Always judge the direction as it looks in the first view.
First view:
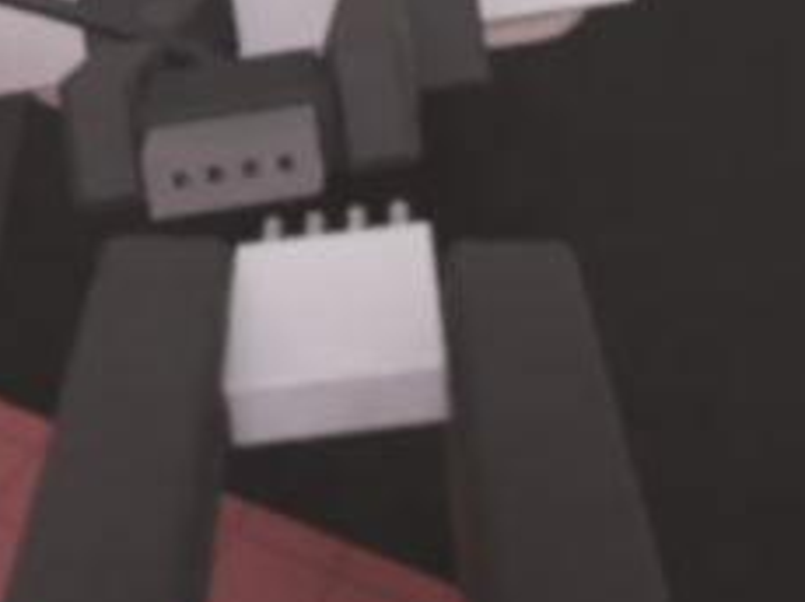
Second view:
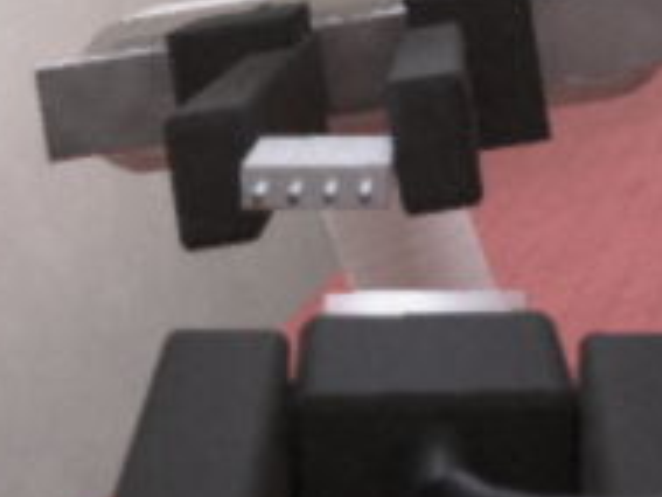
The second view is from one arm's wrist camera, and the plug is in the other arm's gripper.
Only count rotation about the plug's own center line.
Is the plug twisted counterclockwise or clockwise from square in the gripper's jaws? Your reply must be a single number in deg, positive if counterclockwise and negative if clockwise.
8
